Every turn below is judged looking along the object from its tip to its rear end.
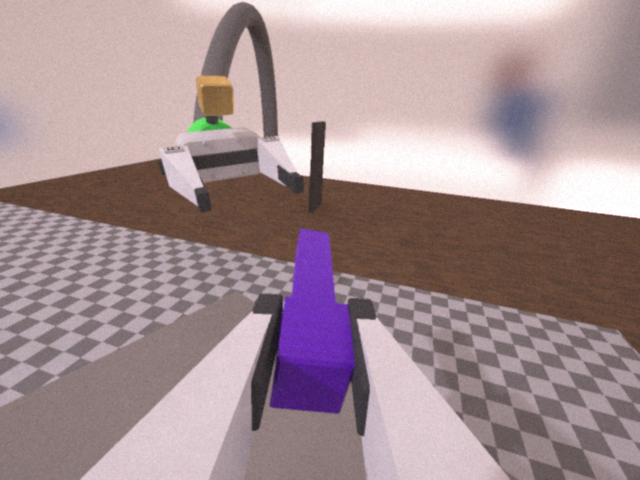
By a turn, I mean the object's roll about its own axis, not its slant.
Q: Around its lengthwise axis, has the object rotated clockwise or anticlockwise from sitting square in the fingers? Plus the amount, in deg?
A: 7.5° anticlockwise
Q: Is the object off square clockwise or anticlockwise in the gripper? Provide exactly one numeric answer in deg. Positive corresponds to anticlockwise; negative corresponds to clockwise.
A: 7.5
